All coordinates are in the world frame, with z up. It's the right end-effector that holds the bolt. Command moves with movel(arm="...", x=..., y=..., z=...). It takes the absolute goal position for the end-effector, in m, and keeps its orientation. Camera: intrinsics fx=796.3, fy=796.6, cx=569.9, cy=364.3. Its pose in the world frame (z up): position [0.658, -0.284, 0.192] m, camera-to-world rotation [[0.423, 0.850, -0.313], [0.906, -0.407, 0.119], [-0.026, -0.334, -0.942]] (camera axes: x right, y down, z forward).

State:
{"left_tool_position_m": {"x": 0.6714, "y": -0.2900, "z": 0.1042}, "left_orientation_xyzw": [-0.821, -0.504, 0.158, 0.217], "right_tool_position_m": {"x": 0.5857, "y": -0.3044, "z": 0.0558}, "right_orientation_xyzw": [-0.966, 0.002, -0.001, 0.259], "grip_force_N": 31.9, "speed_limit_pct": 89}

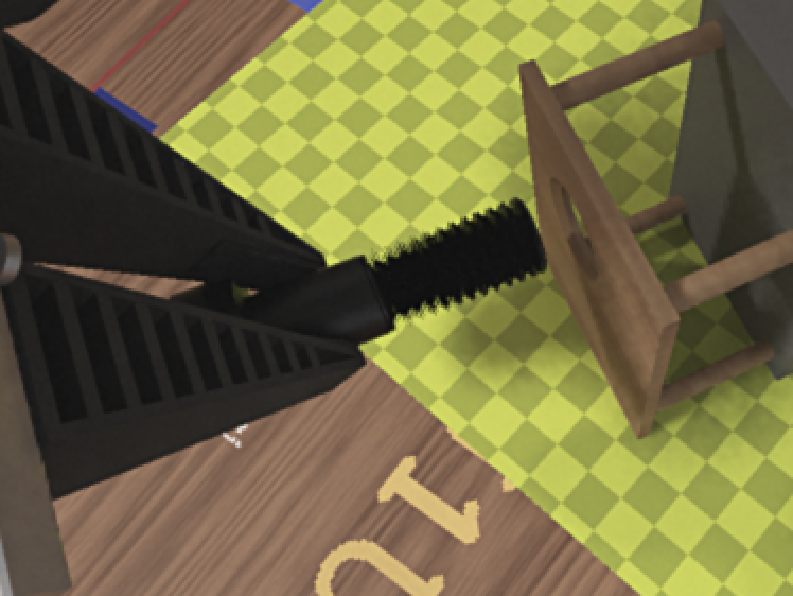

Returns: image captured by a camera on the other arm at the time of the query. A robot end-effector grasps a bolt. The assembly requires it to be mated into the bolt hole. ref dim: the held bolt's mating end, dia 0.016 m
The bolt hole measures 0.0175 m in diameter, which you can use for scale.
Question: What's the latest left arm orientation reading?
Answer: [-0.821, -0.504, 0.158, 0.217]
